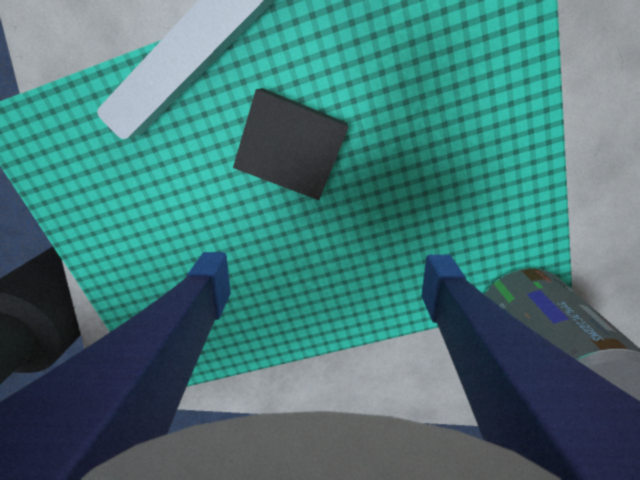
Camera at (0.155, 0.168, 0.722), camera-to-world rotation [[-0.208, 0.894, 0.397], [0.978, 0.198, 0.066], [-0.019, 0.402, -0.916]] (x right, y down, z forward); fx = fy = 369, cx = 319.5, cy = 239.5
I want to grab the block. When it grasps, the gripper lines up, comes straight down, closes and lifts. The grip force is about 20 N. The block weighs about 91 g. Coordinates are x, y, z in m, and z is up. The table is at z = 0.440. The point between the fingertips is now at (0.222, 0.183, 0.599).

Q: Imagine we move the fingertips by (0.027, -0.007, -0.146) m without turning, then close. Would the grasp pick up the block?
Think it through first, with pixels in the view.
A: Open fingertips: (261, 209) and (358, 210)
Their height above the table: 0.013 m
Way in: clear.
Between the pads: nothing. They close 0.005 m to the side of it.
Answer: No.
